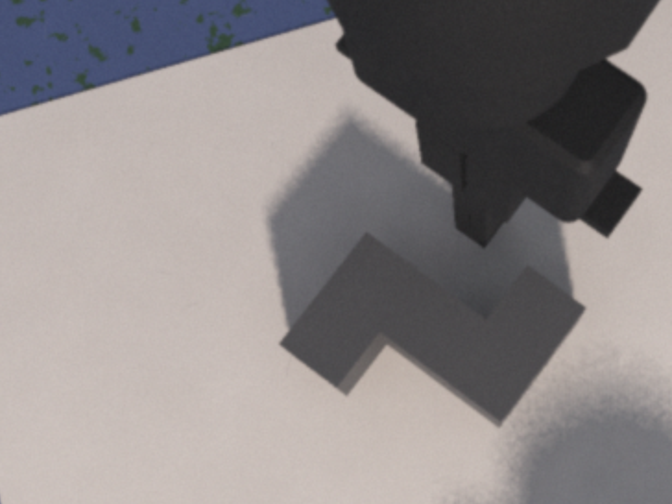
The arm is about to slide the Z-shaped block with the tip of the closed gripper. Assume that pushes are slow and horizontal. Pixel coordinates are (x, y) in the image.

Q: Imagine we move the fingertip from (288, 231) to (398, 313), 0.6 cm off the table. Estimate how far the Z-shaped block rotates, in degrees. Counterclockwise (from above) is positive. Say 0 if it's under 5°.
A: 0
